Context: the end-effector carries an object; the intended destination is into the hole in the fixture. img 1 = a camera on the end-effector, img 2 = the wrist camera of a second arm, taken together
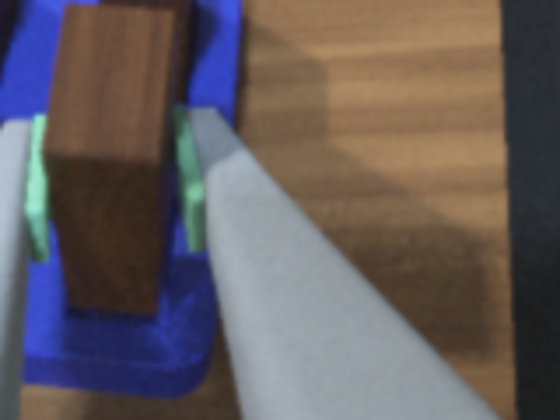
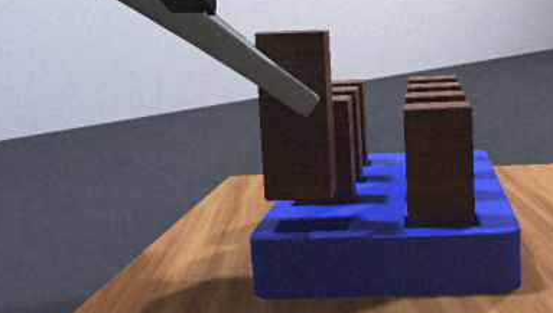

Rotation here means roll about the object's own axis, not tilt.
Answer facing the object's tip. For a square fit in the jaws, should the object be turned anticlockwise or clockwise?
Clockwise
